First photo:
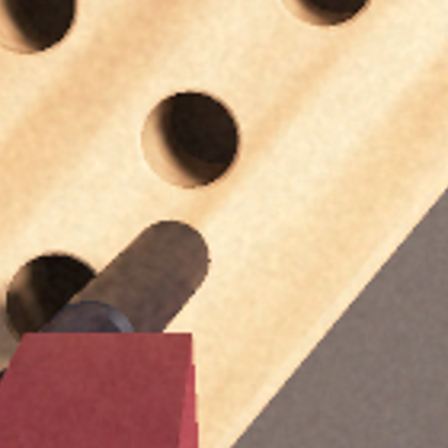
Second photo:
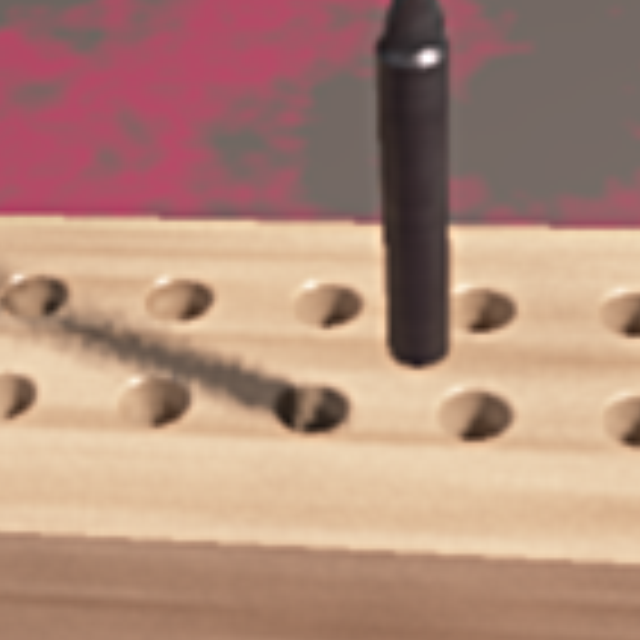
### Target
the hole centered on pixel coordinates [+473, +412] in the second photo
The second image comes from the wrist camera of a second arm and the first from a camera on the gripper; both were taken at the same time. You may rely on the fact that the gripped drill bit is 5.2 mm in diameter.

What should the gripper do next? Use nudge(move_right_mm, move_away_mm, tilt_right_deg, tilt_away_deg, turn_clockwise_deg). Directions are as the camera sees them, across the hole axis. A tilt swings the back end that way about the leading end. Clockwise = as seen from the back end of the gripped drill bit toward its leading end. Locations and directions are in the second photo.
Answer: nudge(4.9, 4.3, 2, 0, 0)
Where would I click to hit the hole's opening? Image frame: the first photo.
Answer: (188, 140)
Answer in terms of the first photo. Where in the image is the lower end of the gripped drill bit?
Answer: (171, 258)
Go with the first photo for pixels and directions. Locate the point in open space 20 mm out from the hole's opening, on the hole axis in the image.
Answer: (145, 174)
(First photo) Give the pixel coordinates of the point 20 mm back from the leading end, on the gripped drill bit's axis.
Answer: (115, 319)
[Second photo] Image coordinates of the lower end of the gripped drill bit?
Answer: (418, 352)
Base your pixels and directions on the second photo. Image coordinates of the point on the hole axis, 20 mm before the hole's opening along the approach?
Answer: (485, 228)
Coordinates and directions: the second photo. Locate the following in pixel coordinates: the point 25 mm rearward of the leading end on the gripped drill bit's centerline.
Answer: (412, 79)
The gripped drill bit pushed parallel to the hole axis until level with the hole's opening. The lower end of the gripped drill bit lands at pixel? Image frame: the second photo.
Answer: (416, 445)
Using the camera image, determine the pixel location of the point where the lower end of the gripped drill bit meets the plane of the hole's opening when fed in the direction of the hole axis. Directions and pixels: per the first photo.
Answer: (193, 235)
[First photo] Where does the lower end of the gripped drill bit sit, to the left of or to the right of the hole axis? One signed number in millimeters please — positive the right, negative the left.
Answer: 0.3
